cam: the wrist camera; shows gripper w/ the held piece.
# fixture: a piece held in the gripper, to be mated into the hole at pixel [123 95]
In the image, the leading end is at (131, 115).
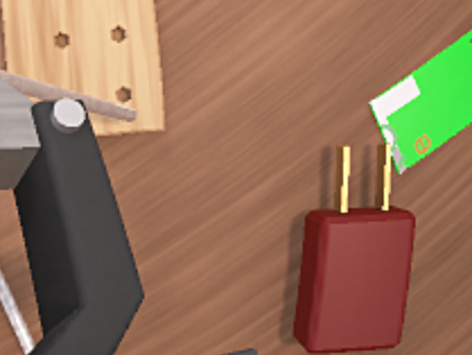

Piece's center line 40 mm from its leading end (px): (37, 89)
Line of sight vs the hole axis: 3 degrees
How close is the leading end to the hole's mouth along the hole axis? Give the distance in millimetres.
Can't tell exactly when looking along the axis: probably 7 to 28 mm. A look from the side would help.
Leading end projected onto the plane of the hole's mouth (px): (129, 115)
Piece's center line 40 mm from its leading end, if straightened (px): (143, 117)
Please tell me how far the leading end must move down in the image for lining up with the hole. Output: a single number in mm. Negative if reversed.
-5.3
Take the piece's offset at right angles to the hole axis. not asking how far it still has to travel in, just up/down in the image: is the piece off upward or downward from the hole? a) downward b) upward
a
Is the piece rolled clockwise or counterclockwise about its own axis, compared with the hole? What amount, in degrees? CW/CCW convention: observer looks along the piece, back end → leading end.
Unclear from this view: probably between 37 degrees clockwise and 3 degrees counterclockwise. A closer look or another angle would help.
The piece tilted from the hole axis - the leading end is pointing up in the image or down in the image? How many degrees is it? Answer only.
Down, 10 degrees
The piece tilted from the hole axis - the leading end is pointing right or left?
Right
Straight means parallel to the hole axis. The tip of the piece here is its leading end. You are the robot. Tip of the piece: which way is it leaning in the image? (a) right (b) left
a
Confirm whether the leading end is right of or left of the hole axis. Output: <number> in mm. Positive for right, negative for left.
1.3
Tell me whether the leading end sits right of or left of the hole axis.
Right
